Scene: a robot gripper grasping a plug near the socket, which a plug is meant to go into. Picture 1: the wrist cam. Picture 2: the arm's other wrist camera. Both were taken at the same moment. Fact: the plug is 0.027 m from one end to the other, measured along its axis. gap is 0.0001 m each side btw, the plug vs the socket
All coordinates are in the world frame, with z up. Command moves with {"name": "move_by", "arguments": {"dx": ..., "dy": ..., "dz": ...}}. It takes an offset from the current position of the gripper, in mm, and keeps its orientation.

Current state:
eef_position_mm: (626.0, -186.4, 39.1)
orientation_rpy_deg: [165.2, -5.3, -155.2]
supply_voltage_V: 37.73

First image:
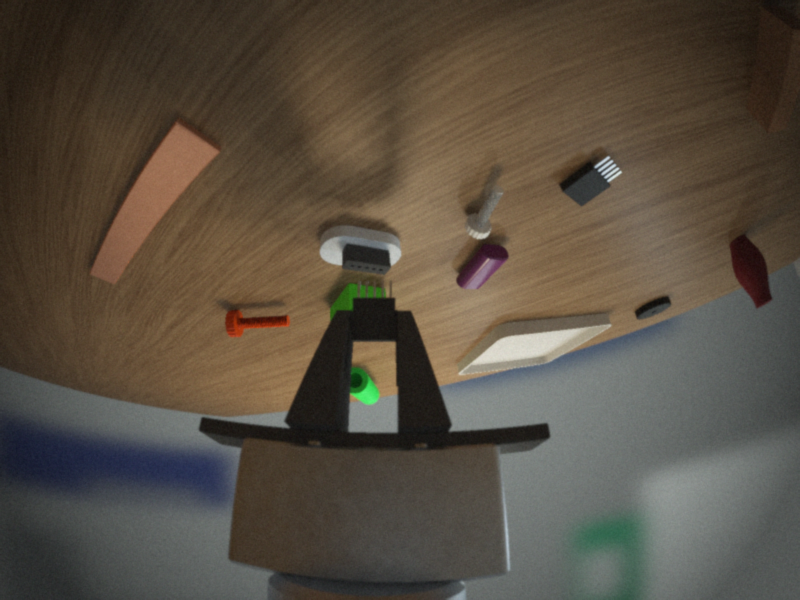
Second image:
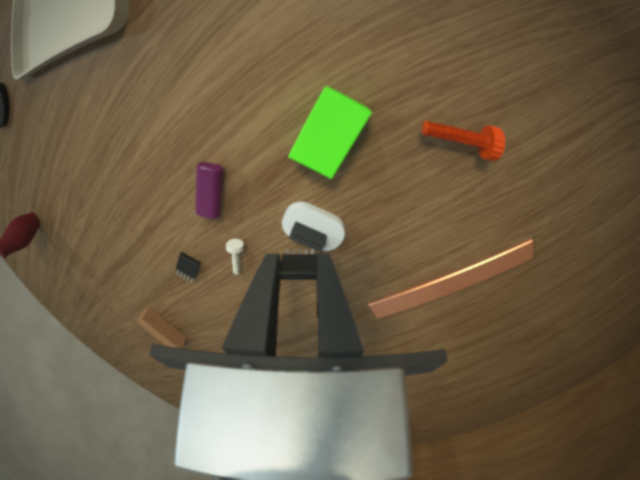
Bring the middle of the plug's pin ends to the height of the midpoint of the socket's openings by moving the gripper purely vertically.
{"name": "move_by", "arguments": {"dx": 0.0, "dy": 0.0, "dz": -7.7}}
